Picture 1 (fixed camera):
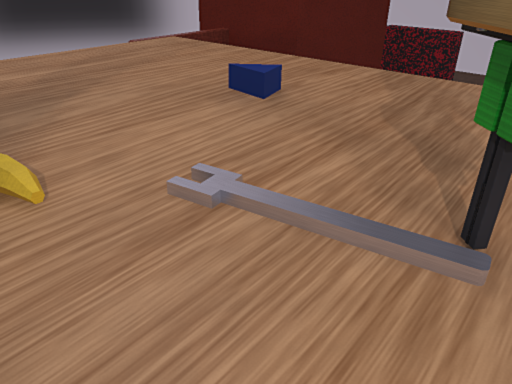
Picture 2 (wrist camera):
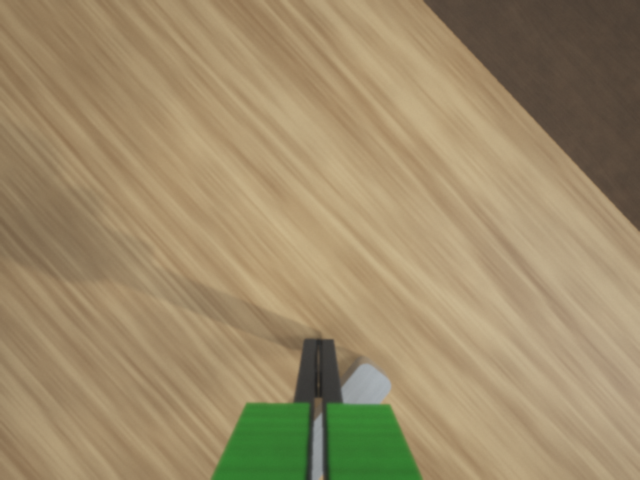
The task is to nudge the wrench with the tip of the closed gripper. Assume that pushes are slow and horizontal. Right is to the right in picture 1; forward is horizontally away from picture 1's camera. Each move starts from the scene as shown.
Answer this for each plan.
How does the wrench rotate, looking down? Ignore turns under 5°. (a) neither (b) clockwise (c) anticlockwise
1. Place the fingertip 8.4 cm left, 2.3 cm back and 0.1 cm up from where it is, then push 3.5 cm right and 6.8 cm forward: c
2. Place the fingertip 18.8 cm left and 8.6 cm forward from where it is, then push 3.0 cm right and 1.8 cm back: a
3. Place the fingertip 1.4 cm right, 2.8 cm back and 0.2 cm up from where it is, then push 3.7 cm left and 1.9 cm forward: a
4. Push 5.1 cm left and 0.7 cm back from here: b
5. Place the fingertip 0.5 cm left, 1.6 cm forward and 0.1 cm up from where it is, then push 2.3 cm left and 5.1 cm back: b
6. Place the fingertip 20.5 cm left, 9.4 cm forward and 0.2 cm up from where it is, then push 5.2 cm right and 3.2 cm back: a
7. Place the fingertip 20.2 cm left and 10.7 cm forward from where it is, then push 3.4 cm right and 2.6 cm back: a
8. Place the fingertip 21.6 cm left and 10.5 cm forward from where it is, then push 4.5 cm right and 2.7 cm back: a
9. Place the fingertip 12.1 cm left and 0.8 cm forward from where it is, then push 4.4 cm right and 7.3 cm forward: b
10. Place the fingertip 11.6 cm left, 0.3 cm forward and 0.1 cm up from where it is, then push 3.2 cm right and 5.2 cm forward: c
